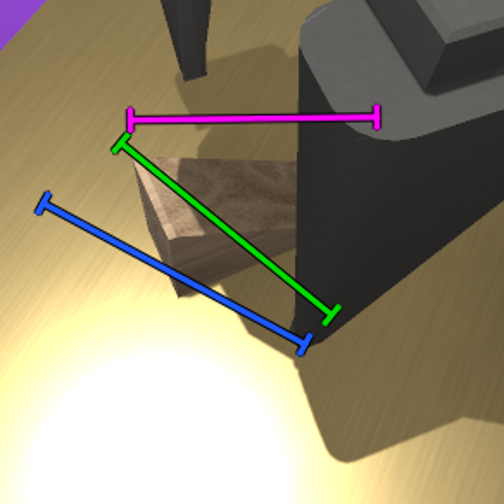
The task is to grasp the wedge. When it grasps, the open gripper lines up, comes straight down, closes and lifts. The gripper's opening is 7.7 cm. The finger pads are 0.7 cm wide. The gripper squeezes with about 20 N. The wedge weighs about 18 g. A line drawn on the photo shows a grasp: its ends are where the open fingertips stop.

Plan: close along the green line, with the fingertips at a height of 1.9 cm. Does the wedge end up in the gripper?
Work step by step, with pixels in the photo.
Open fingertips: [120, 142] and [331, 315]
Way in: clear.
The fingers overlap it by 1.9 cm from their tips.
Width at the pads: 2.7 cm
Once gripped, the pads press on it about 20° from head-on.
Weight: about 18 g
Center of mass: [221, 217], 0.5 cm horizontally from the middle of where it's gripped
The pads can hold that.
Answer: Yes
